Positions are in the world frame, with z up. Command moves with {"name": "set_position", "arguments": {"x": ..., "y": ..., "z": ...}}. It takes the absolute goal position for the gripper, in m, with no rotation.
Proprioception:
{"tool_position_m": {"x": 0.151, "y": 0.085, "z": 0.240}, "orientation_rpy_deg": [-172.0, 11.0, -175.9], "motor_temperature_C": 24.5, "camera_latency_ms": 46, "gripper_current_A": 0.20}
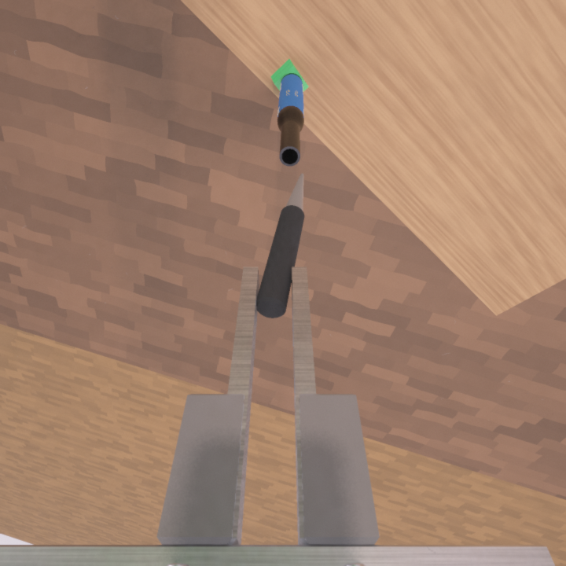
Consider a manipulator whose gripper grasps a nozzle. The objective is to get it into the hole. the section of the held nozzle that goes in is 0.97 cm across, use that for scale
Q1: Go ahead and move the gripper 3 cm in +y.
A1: {"name": "set_position", "arguments": {"x": 0.151, "y": 0.115, "z": 0.240}}

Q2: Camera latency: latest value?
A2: 46 ms
